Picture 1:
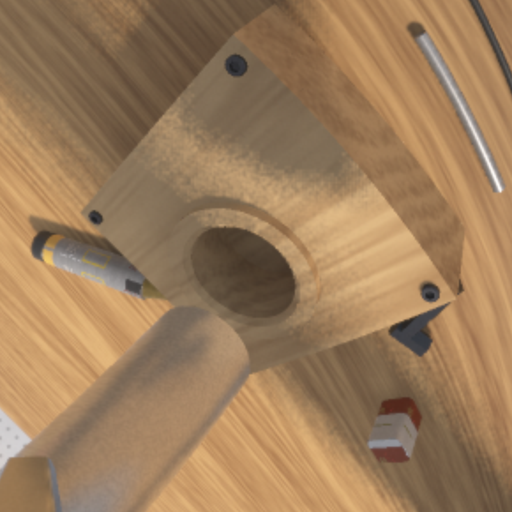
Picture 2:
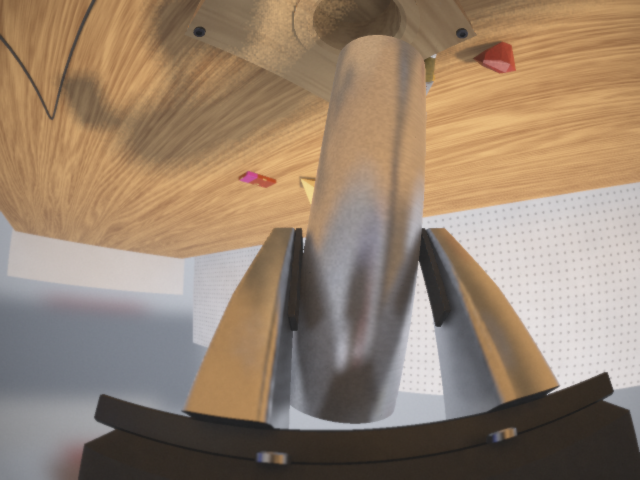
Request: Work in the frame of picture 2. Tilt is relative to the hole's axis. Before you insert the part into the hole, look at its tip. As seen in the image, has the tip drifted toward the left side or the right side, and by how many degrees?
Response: The right side, 9 degrees
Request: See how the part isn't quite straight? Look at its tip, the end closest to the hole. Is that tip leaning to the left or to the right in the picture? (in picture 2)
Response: Right
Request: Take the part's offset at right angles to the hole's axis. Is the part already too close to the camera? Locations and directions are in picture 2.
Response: No
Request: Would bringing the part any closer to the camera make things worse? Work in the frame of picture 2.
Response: No
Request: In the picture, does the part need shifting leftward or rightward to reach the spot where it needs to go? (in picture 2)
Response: It needs shifting leftward.
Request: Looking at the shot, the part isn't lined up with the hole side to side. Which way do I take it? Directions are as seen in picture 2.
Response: Left
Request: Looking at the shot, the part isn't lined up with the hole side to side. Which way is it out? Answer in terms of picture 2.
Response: Right
